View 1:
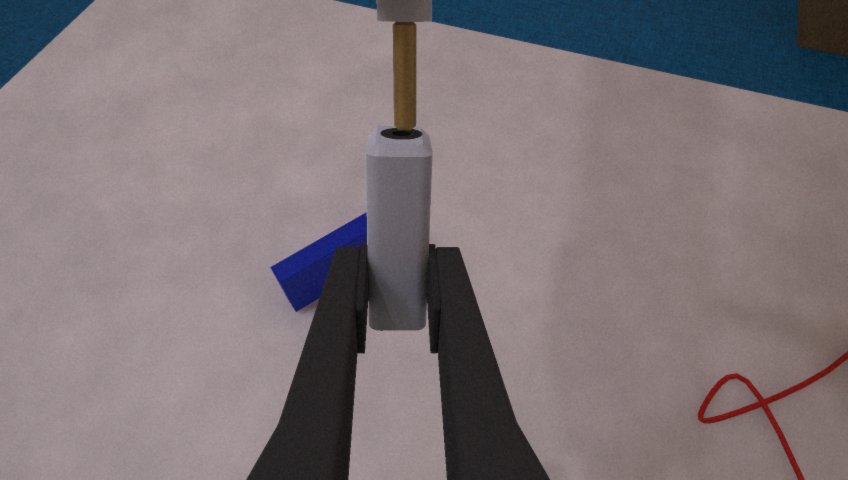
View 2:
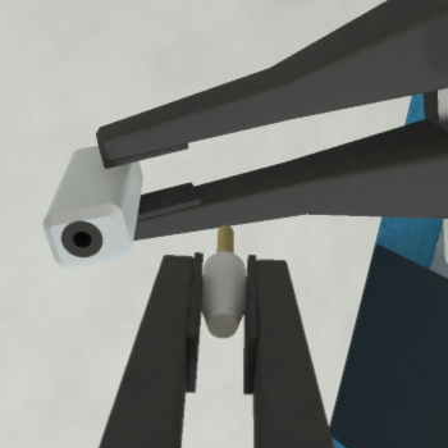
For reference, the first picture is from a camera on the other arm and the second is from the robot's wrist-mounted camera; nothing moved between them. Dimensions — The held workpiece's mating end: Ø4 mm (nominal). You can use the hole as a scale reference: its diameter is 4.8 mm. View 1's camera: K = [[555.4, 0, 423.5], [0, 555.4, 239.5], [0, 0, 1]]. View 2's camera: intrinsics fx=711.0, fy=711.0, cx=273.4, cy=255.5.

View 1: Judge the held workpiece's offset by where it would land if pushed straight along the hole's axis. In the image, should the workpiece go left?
Yes
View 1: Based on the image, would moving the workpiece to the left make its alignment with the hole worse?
No
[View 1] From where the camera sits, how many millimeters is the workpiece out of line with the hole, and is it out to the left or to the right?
0.8 mm, to the right
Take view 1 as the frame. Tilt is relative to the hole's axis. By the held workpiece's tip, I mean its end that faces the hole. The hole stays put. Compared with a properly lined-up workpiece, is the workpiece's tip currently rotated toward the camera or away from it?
The tip is rotated 4° toward the camera.
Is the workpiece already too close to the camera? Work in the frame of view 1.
Yes
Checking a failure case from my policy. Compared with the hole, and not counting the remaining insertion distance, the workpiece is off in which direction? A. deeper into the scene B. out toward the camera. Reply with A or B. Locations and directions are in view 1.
B
